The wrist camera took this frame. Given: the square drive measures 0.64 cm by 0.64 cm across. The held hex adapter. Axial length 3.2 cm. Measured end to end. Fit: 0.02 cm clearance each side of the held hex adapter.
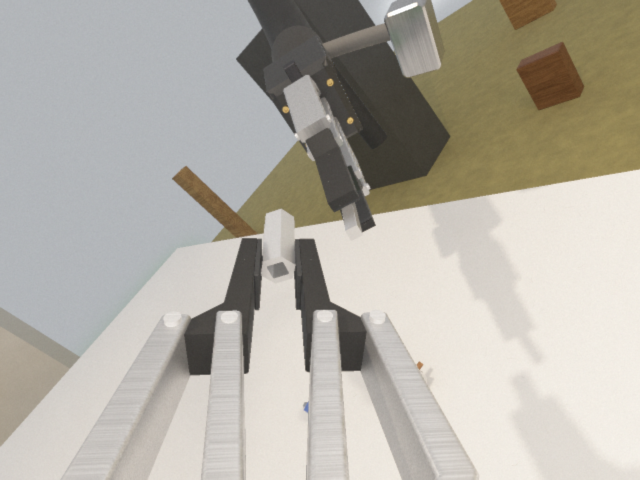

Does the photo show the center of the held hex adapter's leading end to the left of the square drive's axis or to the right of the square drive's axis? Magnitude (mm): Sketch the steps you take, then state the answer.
Leading end at (279, 221), square drive at (354, 233)
Gap along the axis ≈ 6.5 mm
Pushed straight on, it lands at (280, 215)
Its miss has a component of 73.2 px to the left
Scale that way ≈ 2.16 px/mm
Offset = 73.2 / 2.16 = 33.9 mm
Final answer: 33.9 mm left
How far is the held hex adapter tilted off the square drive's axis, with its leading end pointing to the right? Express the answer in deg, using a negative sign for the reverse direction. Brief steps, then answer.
Leading end at (279, 221)
30 mm back along its center line: (278, 266)
If it were straight, that would be at (273, 257)
The difference has a component of 3.1 px to the right
At about 2.64 px/mm, that's 3.1 / 2.64 = 1.2 mm
Its rear end leans asin(1.2 / 30) = 2° that way, so its leading end points to the left
Final answer: -2
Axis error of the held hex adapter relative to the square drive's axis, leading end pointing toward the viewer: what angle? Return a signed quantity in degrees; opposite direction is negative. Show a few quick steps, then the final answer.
Leading end at (279, 221)
30 mm back along its center line: (278, 266)
If it were straight, that would be at (273, 257)
The difference has a component of 9.8 px away from the viewer
At about 2.23 px/mm, that's 9.8 / 2.23 = 4.4 mm
Its rear end leans asin(4.4 / 30) = 8° that way, so its leading end points toward the viewer
Final answer: 8
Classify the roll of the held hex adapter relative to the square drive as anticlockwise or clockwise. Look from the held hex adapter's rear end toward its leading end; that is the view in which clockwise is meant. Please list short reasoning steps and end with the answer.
Across its leading end, its midline runs from (265, 226) to (293, 216)
Matched to the square drive, that would run from (266, 227) to (292, 214)
So it's rolled about 10° clockwise
Final answer: Clockwise
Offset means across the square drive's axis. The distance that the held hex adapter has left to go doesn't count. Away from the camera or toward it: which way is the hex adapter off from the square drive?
toward
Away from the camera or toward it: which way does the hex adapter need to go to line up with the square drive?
away
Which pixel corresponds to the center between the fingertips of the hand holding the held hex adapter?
(278, 255)
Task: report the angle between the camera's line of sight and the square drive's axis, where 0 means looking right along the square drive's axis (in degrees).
29
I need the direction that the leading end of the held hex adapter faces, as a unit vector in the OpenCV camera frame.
[-0.07, -0.62, 0.79]
